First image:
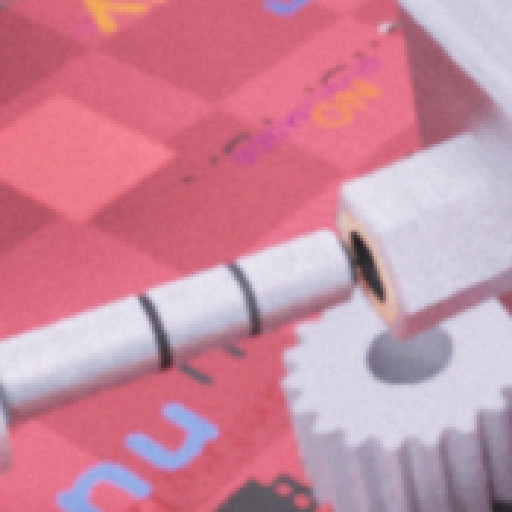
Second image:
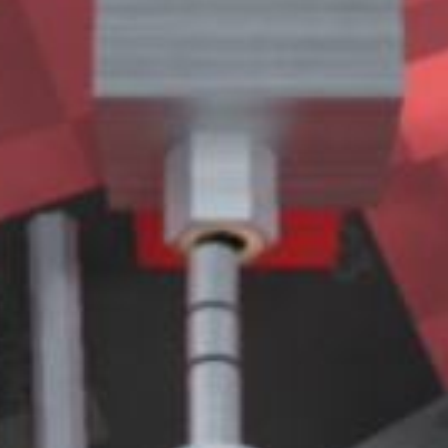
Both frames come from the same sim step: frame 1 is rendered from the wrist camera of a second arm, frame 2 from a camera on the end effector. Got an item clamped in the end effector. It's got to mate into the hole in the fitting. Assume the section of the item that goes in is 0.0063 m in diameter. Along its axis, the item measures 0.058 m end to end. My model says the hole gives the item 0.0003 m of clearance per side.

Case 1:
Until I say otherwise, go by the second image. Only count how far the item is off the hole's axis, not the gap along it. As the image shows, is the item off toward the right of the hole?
No
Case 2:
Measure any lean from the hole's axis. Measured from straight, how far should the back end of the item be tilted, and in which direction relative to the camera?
6.5°, away from the camera
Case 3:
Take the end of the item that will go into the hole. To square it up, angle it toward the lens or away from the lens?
Toward the lens
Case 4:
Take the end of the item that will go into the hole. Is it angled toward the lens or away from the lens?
Away from the lens
